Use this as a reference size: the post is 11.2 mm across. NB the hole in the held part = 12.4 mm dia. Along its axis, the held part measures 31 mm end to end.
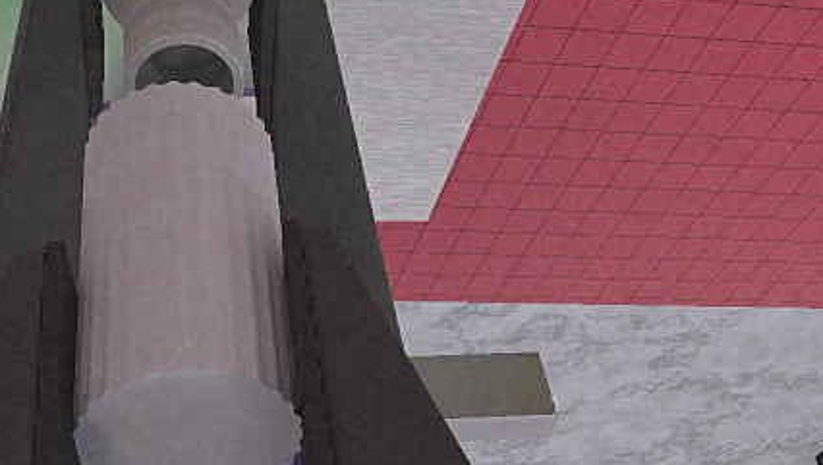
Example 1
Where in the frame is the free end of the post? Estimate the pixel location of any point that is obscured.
(184, 86)
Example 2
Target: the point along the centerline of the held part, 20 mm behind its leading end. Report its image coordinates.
(185, 324)
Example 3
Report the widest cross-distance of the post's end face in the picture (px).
121
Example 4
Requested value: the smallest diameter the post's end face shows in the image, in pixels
98
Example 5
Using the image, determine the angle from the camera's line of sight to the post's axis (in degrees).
37
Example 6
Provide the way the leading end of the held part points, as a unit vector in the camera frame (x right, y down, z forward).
[-0.08, -0.76, 0.64]
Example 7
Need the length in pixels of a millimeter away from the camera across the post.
8.8
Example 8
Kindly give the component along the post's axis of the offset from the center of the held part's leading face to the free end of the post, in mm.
8.3
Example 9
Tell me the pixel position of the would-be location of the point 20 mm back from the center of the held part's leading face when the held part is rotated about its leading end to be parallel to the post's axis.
(188, 324)
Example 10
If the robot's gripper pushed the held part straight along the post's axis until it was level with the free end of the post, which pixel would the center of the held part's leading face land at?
(176, 99)
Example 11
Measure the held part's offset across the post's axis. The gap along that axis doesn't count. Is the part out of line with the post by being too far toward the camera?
No
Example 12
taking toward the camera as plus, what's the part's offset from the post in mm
-1.5 mm
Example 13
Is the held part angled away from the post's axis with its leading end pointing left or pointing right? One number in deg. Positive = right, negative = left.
1
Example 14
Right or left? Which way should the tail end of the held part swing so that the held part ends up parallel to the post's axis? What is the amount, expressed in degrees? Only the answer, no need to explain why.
1 deg right
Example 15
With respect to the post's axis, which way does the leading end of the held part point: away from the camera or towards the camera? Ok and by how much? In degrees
0 deg
